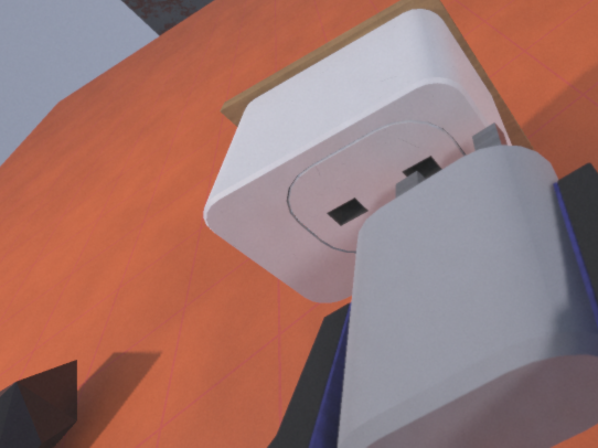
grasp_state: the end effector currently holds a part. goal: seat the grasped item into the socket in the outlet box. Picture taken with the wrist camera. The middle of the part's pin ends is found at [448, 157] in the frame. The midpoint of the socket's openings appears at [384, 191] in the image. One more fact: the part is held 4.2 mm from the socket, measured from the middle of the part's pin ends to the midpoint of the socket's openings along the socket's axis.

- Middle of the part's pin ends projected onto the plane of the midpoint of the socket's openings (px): [446, 145]
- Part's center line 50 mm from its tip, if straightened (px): [505, 417]

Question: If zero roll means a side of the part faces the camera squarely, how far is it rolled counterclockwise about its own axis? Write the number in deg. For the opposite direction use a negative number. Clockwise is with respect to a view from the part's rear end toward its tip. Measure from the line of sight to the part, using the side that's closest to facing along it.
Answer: 29

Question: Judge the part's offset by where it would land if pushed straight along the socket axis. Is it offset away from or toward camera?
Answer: Toward

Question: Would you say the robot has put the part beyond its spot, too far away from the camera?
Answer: No

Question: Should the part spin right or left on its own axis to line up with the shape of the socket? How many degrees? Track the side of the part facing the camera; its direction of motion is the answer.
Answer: Right, 6°

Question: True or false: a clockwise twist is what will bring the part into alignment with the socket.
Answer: True

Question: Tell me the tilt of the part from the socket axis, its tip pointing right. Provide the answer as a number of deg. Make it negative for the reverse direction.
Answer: 3
